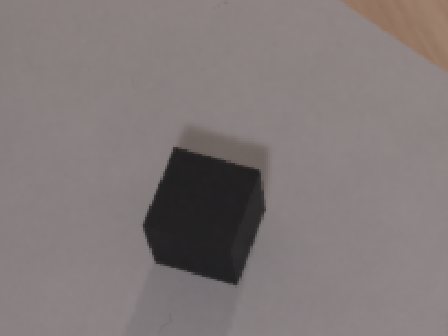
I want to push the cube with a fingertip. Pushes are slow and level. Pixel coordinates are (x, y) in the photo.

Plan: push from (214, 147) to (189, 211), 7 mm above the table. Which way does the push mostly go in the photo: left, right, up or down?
down

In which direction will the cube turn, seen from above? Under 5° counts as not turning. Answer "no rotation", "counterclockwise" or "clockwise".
counterclockwise
